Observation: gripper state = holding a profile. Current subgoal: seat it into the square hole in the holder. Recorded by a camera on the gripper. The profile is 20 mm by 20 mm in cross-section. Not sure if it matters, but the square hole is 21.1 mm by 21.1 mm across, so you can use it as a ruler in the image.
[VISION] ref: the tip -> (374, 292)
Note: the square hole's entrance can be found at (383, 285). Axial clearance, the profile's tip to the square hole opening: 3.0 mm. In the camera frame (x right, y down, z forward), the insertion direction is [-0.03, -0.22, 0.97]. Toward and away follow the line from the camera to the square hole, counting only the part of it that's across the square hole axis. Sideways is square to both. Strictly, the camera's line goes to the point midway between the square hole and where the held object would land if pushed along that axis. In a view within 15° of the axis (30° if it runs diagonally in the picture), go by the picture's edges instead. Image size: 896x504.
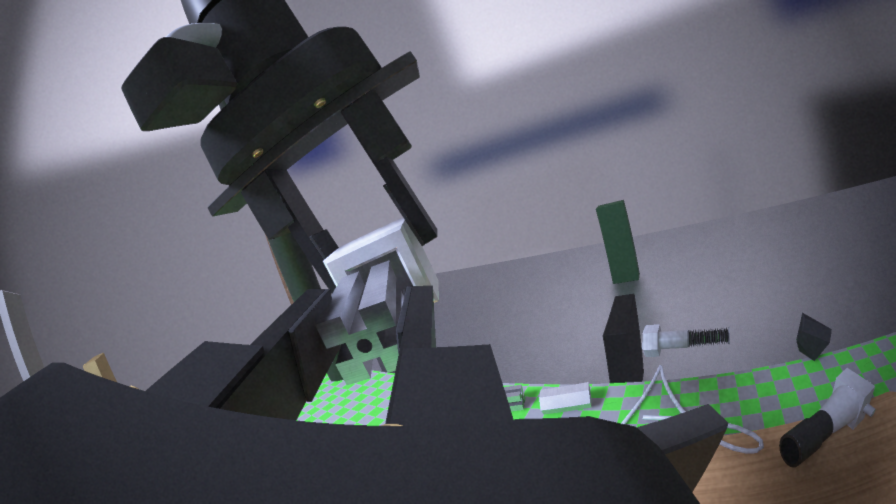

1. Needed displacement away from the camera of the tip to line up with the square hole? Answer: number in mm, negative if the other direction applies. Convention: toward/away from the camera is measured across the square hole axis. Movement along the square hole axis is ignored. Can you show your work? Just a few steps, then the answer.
Tip at (374, 292), square hole at (383, 285)
Gap along the axis ≈ 3.0 mm
Pushed straight in, it lands at (376, 289)
Its miss has a component of 7.2 px away from the camera
Scale that way ≈ 2.33 px/mm
Offset = 7.2 / 2.33 = 3.1 mm
So: -3.1
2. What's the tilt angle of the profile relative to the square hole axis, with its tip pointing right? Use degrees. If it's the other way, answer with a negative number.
-5
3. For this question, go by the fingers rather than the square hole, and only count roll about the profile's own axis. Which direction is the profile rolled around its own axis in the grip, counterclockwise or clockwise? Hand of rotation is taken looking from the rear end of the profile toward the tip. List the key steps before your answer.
Across its tip, its midline runs from (351, 300) to (398, 283)
Square in the fingers, that would run from (349, 293) to (400, 290)
So it's rolled about 16° counterclockwise
So: counterclockwise
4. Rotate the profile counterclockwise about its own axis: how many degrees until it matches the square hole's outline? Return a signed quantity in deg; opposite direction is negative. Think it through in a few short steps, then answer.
Across its tip, its midline runs from (351, 300) to (398, 283)
Matched to the square hole, that would run from (352, 302) to (397, 281)
So it's rolled about 5° clockwise
So: +5
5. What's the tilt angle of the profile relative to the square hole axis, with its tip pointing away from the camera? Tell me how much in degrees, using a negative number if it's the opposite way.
+5
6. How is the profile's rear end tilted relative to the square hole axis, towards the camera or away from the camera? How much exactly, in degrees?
towards, 5 degrees
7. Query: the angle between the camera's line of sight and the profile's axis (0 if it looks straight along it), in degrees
19 degrees
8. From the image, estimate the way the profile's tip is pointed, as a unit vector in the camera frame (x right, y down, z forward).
[-0.13, -0.19, 0.97]
